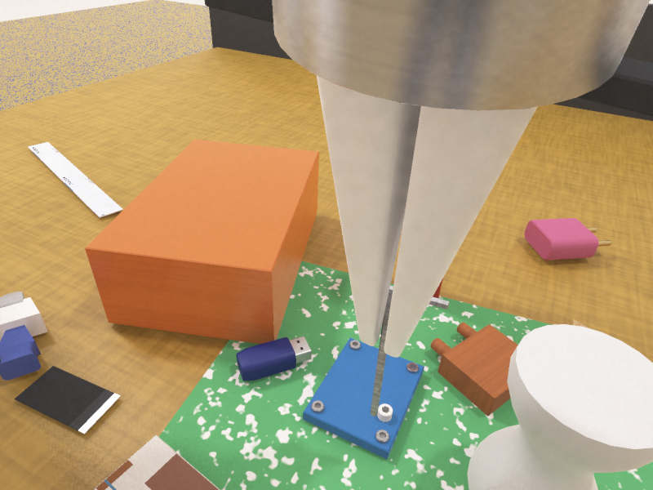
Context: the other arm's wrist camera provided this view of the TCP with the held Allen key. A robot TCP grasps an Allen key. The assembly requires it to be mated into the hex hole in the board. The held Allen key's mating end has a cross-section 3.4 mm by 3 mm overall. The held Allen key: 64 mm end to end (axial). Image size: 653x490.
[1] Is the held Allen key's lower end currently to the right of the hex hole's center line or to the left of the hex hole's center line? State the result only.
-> Left
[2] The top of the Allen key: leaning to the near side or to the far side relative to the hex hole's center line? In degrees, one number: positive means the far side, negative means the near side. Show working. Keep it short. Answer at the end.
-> Tip at [373, 414]
50 mm back along its center line: [387, 317]
If it were straight, that would be at [386, 333]
The difference has a component of 17.5 px to the far side
At about 1.82 px/mm, that's 17.5 / 1.82 = 9.6 mm
Its top leans asin(9.6 / 50) = 11° that way, so its tip points to the near side
=> 11
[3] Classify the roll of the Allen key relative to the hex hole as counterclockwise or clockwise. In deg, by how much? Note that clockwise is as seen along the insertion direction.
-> Hard to tell from this view: somewhere between 18° clockwise and 23° counterclockwise. I'd look again from closer, or from another side.
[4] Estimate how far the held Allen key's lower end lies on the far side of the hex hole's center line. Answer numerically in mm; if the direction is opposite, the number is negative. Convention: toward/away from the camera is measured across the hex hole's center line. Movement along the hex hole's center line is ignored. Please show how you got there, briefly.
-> Tip at [373, 414], hex hole at [385, 409]
Gap along the axis ≈ 21.9 mm
Pushed straight in, it lands at [369, 442]
Its miss has a component of 36.0 px to the near side
Scale that way ≈ 1.81 px/mm
Offset = 36.0 / 1.81 = 19.9 mm
=> -19.9
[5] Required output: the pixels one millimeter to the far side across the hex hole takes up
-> 1.7
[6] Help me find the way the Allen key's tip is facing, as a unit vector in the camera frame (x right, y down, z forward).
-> [-0.07, 0.91, 0.41]
